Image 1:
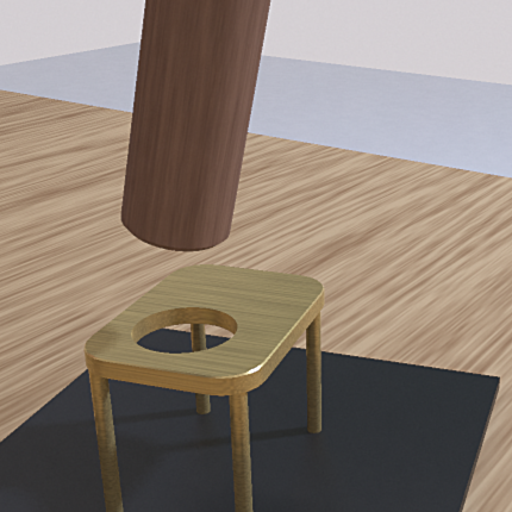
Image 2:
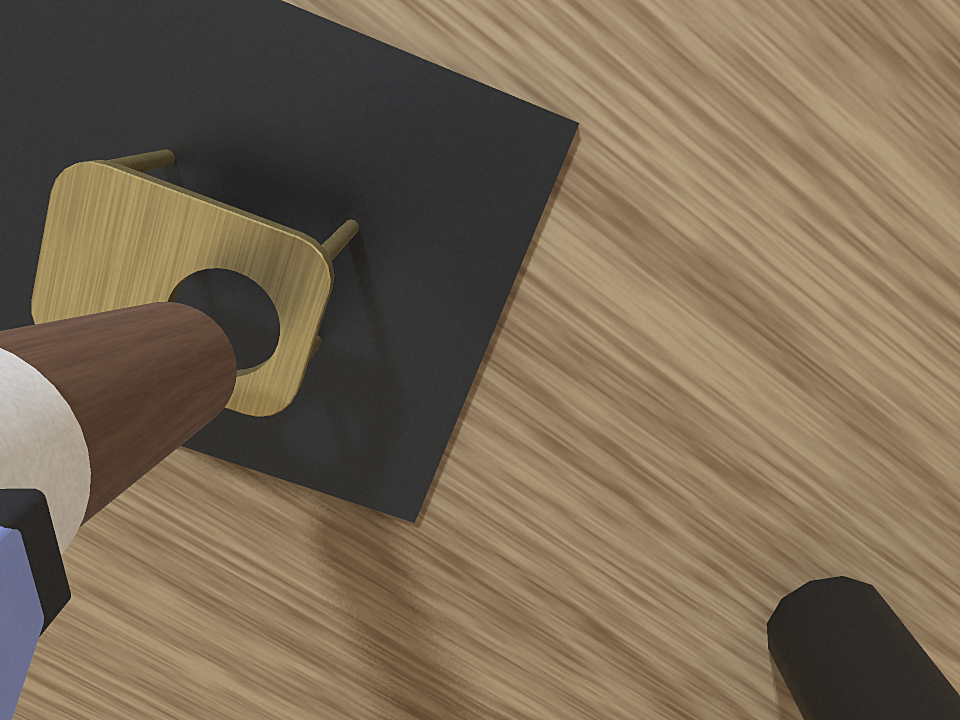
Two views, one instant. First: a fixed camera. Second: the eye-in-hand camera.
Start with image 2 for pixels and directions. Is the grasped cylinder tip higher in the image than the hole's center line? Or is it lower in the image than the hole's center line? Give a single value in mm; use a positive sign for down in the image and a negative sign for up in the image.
1
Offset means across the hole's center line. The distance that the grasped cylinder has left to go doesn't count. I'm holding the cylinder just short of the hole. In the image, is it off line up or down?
down
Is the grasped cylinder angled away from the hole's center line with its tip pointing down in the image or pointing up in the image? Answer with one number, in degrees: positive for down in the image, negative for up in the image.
12
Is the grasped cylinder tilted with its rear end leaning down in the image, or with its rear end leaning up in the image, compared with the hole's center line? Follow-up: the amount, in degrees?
Up, 12 degrees
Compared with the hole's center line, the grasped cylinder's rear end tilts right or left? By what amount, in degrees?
Right, 5 degrees
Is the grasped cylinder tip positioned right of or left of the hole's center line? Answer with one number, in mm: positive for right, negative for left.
-2
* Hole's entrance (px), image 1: (184, 329)
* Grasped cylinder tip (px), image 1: (175, 229)
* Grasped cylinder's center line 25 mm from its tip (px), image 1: (187, 146)
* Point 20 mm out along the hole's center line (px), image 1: (180, 266)
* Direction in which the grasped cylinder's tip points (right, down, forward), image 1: [-0.22, 0.87, 0.45]
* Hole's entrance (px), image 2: (222, 324)
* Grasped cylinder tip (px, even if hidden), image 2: (171, 367)
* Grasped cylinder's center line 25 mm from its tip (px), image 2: (129, 386)
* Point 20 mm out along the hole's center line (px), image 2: (195, 348)
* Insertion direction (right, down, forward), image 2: [0.00, -0.35, 0.94]
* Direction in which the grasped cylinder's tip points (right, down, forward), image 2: [-0.08, -0.14, 0.99]
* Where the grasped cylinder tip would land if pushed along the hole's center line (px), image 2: (216, 327)
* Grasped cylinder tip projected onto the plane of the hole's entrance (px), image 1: (182, 326)
